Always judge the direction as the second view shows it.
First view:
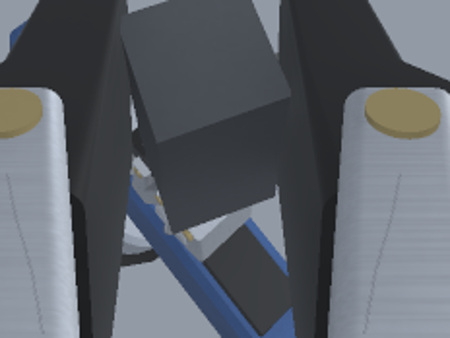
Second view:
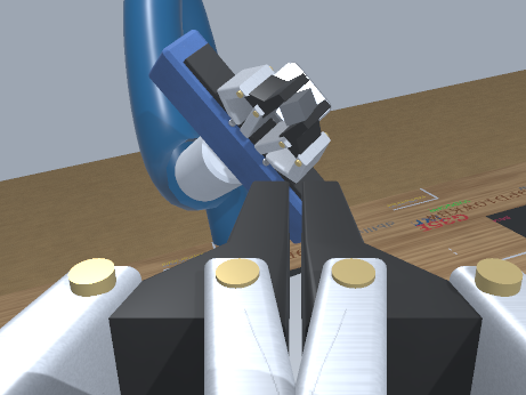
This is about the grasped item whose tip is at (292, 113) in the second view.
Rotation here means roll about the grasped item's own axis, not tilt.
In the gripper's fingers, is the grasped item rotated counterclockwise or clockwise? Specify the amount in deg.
clockwise, 19.6 degrees
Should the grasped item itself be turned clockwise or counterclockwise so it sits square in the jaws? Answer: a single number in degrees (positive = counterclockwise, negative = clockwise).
19.6
